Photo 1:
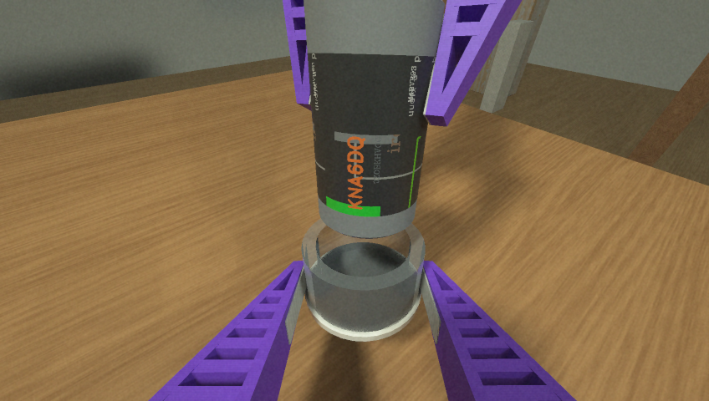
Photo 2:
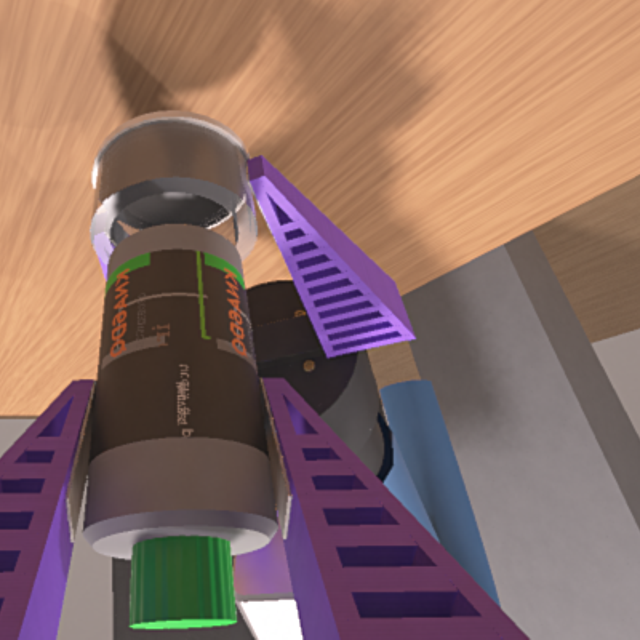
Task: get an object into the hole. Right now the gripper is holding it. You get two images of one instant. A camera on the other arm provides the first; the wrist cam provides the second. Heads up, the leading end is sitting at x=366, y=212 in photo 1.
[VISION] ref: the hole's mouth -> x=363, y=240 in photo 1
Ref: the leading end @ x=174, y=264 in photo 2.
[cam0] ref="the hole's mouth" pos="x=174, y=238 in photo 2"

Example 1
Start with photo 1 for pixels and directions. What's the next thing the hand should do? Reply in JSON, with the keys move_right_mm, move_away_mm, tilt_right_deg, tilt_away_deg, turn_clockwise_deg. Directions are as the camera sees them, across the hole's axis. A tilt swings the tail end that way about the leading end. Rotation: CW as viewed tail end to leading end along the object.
{"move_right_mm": -1.2, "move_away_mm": -2.7, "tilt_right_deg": -1, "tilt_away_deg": -2, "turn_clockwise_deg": 0}
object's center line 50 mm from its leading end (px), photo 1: x=371, y=75
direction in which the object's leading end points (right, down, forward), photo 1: [-0.03, 0.88, 0.48]
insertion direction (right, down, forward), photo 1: [-0.01, 0.86, 0.51]
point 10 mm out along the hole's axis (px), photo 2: x=174, y=265
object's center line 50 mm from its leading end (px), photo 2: x=179, y=443
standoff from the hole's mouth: 12.1 mm
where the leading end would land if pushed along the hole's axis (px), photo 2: x=174, y=232
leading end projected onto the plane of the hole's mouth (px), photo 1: x=366, y=236
